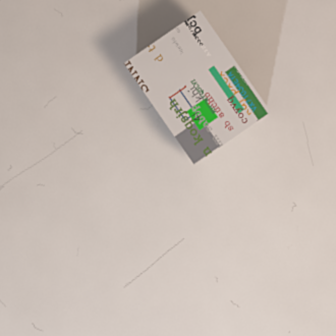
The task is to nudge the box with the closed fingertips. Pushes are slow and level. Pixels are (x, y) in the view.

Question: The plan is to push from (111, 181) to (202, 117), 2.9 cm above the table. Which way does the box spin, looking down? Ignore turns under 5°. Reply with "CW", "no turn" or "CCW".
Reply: CCW
